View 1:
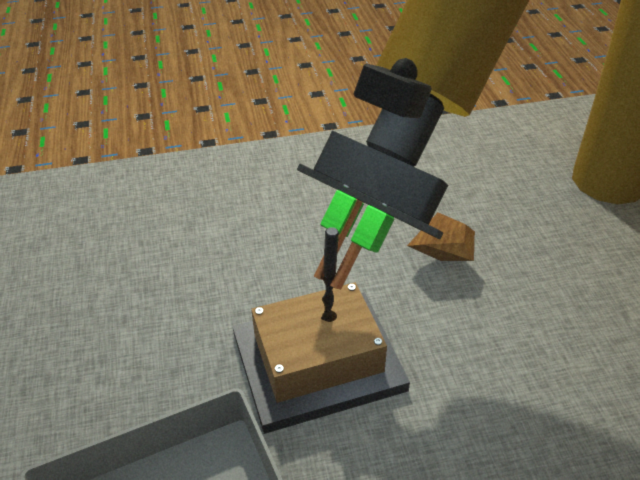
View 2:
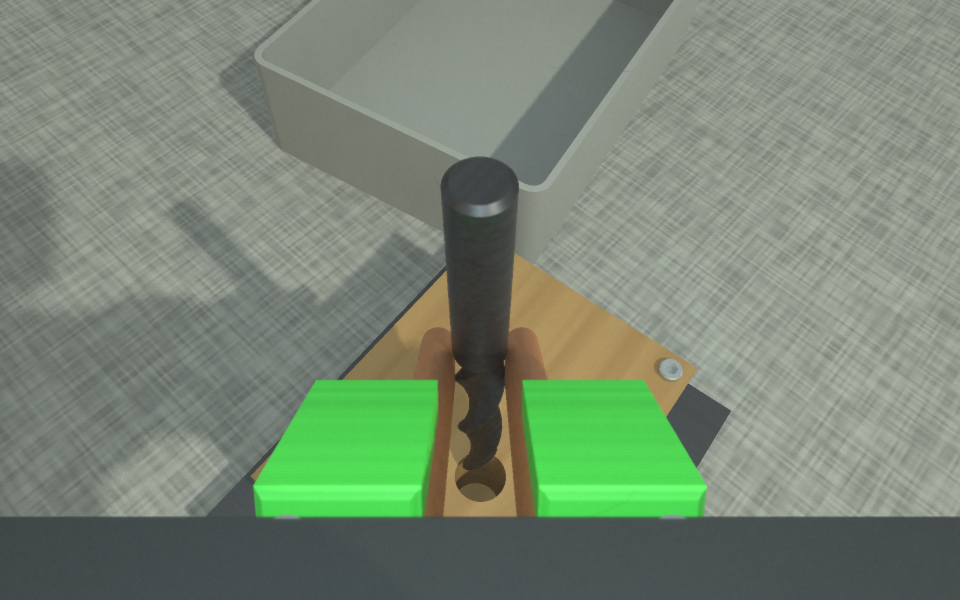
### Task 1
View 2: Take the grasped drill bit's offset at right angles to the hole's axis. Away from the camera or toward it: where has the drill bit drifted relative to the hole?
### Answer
Away from it

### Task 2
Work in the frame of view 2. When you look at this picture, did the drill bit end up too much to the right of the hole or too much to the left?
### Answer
left

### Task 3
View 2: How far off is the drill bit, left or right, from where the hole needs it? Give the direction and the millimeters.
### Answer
1 mm left

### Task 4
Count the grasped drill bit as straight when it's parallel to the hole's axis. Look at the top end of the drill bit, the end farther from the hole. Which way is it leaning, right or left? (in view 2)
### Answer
Left

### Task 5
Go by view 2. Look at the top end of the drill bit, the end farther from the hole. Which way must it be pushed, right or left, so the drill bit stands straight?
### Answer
Right
